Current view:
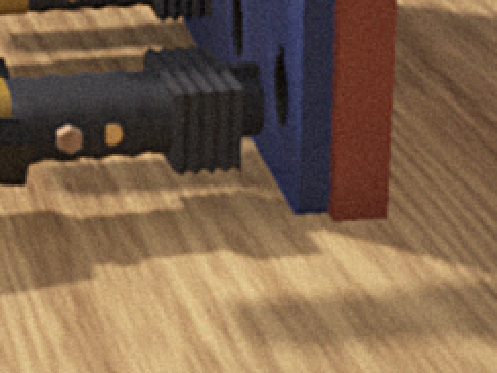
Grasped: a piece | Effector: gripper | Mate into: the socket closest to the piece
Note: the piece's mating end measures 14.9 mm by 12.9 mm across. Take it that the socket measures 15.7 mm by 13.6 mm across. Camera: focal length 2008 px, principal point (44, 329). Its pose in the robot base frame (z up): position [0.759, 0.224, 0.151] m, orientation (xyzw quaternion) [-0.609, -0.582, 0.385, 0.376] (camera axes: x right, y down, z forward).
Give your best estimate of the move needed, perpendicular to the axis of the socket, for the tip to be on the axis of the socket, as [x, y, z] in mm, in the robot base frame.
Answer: [-5.8, -0.4, 0.5]
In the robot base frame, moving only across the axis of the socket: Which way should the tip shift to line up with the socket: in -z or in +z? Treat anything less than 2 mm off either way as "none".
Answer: none
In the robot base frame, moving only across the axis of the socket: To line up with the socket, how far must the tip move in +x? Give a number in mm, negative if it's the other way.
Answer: -5.8
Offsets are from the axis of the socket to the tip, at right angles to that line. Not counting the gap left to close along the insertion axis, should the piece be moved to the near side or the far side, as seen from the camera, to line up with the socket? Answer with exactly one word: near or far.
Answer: far
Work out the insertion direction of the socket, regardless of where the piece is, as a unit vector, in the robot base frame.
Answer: [-0.07, 1.00, 0.00]
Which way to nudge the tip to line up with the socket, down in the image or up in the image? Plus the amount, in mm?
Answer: up, 2.4 mm
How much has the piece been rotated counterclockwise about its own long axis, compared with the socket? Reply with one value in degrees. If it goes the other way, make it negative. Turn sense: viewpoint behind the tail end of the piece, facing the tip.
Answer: -1
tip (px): (256, 103)
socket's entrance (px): (281, 90)
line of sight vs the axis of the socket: 79°
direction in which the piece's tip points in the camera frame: [0.98, -0.09, 0.16]
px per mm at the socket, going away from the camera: 1.0
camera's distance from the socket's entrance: 41.5 cm
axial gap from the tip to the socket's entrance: 6.2 mm
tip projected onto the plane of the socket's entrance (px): (287, 102)
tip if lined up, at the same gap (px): (251, 92)
